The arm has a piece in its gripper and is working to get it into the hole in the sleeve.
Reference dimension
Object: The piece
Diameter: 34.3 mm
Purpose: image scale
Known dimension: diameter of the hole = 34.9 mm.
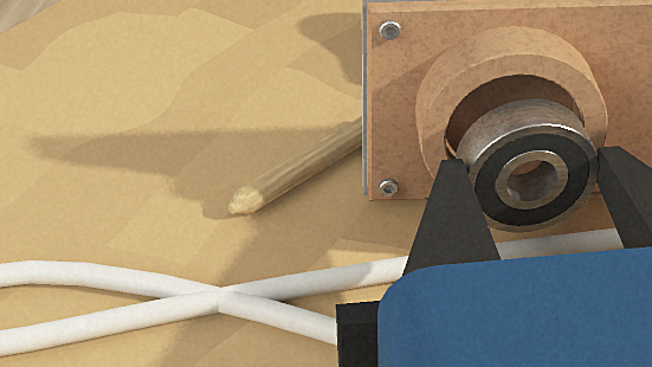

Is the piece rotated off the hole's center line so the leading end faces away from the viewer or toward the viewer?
toward

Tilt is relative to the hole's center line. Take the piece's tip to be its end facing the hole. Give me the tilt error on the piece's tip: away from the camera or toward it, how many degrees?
Toward the camera, 4°

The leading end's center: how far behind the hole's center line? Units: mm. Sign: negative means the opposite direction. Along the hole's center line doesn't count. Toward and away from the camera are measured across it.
4.9

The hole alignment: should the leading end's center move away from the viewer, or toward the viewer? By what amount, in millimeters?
4.9 mm toward

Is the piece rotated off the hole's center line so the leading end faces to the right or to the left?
left

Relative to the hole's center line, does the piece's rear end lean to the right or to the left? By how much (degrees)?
4 deg right

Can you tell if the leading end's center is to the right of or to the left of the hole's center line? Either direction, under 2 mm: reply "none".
none

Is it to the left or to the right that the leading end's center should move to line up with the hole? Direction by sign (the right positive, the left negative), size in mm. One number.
-0.2
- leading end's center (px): (520, 154)
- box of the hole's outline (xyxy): [446, 76, 582, 190]
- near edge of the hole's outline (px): (497, 79)
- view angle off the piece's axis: 41 deg
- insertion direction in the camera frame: [-0.05, -0.54, 0.84]
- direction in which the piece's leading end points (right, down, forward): [-0.15, -0.58, 0.80]
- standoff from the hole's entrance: 2.1 mm
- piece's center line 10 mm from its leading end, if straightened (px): (527, 177)
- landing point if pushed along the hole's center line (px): (519, 149)
